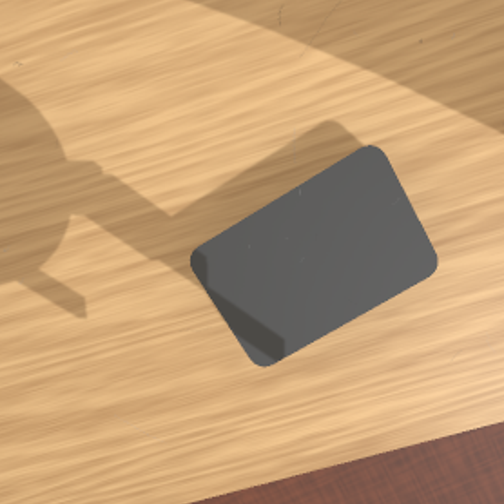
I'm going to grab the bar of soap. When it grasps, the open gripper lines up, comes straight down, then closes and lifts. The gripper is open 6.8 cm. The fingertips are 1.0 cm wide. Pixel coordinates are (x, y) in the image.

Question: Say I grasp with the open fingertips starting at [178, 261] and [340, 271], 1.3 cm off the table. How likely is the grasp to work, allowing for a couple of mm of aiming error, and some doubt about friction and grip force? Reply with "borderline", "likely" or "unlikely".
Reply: unlikely
